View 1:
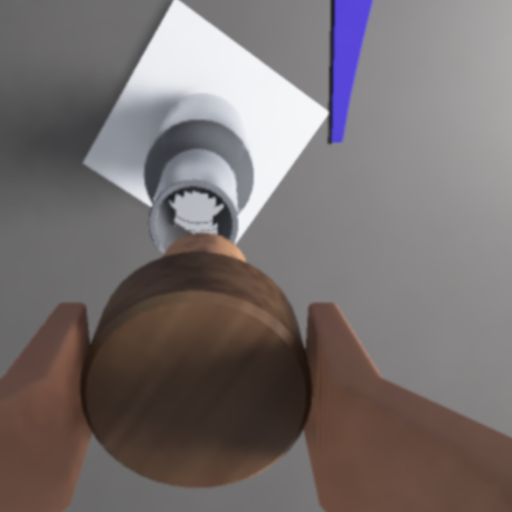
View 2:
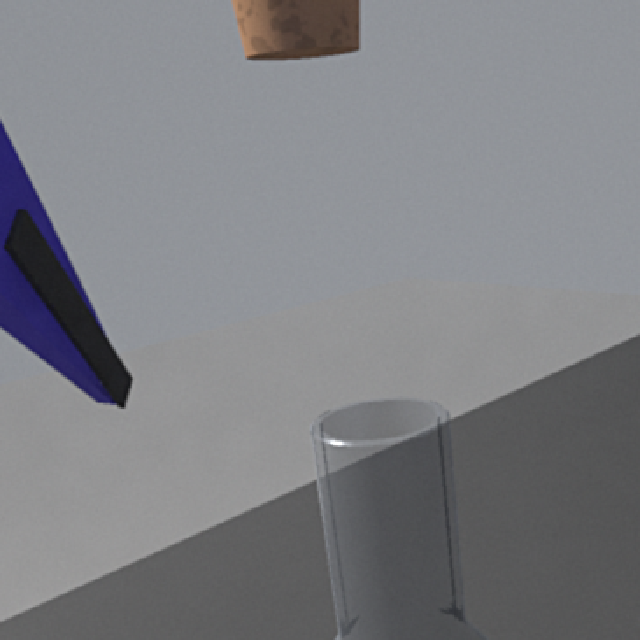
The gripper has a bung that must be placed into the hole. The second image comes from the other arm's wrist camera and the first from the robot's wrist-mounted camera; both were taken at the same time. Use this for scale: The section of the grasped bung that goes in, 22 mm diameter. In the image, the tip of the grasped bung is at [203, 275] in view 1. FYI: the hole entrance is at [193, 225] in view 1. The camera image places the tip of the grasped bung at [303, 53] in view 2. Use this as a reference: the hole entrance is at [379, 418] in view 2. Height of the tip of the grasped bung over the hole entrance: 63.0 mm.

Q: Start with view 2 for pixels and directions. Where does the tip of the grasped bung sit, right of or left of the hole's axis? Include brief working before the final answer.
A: Tip at [303, 53], hole at [379, 418]
Gap along the axis ≈ 63.0 mm
Pushed straight in, it lands at [351, 437]
Its miss has a component of 30.5 px left
Scale that way ≈ 5.48 px/mm
Offset = 30.5 / 5.48 = 5.6 mm
Answer: Left
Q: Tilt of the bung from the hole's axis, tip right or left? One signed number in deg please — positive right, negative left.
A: 0
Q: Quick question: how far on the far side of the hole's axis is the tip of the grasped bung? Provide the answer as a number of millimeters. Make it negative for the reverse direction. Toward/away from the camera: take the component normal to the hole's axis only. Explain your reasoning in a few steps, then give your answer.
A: View 2: tip at [303, 53], hole at [379, 418]
View 1: tip at [203, 275], hole at [193, 225]
Let g be the gap along the axis, d the offset away from view 2's camera, and s the offset to the right in view 2
s ≈ -5.6 mm
In view 2 it looks 56.8 mm out along the axis: 0.95 g + 0.32 d + 0.01 s = 56.8
In view 1 it looks 9.3 mm out along the axis: 0.3 g + 0.92 d + 0.27 s = 9.3
Solving: g = 62.8 mm, d = -8.7 mm
Answer: -8.7
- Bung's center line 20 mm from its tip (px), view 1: [200, 321]
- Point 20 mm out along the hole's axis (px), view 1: [191, 248]
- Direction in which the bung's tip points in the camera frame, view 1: [0.00, -0.46, 0.89]
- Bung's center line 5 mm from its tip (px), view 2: [299, 18]
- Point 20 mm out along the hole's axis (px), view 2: [368, 314]
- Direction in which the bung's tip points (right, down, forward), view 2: [0.09, 0.94, 0.33]
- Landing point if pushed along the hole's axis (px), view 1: [207, 192]
